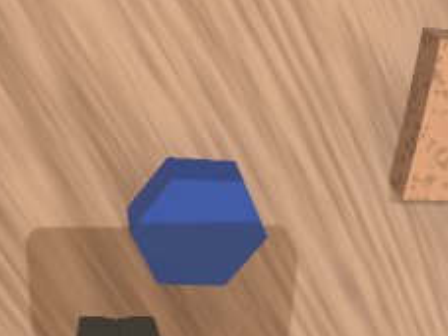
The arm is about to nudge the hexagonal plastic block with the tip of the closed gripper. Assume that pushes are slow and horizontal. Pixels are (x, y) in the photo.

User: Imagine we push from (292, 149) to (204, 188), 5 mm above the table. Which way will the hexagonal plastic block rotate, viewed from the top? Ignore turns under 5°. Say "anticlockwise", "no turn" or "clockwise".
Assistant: anticlockwise
